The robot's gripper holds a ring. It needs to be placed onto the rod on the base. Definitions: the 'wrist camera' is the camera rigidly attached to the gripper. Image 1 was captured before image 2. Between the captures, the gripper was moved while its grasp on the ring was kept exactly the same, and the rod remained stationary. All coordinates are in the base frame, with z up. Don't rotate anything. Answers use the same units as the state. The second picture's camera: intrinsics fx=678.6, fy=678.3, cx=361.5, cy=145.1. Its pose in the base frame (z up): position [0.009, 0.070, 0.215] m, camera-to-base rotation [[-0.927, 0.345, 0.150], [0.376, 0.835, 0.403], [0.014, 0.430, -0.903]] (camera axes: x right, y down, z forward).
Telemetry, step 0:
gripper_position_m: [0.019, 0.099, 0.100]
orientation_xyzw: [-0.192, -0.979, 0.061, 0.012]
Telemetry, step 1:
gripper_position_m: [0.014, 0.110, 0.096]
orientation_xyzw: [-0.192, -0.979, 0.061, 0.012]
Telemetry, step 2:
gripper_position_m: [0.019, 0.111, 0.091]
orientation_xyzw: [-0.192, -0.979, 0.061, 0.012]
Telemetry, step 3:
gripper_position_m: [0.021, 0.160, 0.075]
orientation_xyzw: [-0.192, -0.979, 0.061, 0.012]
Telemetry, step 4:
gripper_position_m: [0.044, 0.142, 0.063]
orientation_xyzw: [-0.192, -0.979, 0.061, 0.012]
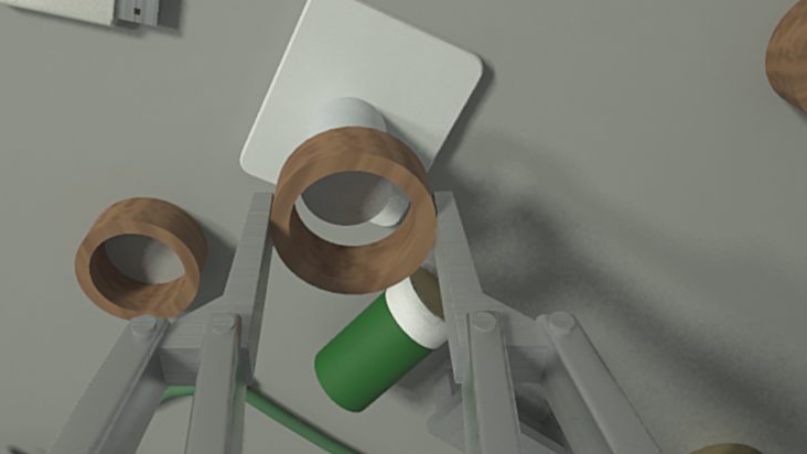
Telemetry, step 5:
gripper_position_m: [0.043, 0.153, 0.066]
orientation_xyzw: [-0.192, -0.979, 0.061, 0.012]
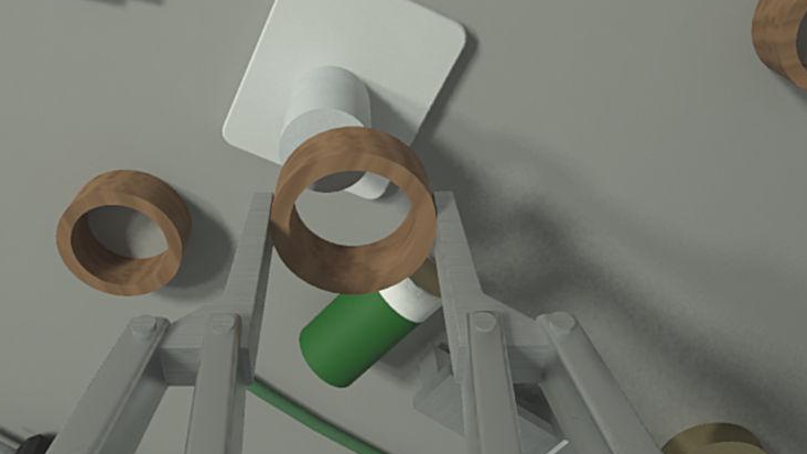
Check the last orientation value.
[-0.192, -0.979, 0.061, 0.012]
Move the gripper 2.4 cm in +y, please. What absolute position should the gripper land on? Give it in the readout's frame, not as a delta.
[0.043, 0.177, 0.066]
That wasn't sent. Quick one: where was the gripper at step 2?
[0.019, 0.111, 0.091]
